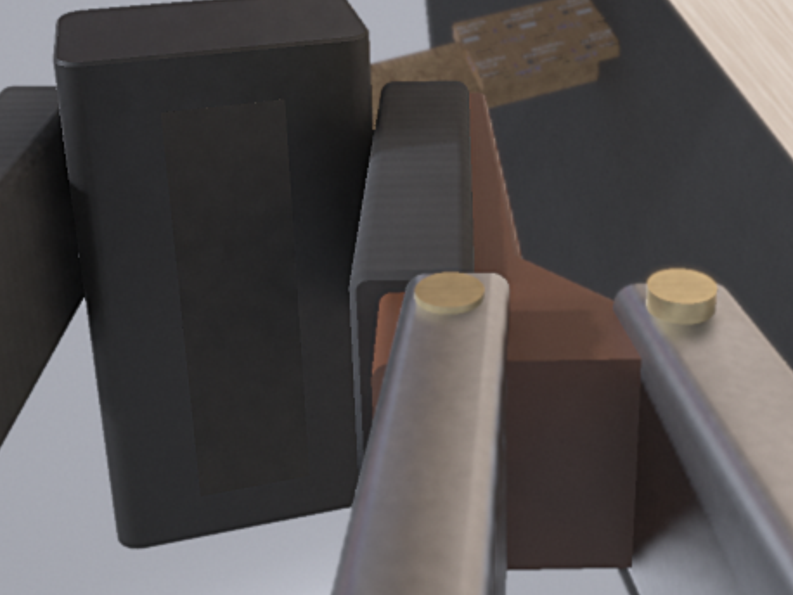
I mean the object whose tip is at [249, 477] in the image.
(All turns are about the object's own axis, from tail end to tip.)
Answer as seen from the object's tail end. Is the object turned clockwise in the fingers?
No
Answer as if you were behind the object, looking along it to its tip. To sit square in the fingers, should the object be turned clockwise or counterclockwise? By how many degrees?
Clockwise, 15°
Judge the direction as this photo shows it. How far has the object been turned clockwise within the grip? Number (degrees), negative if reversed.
-15
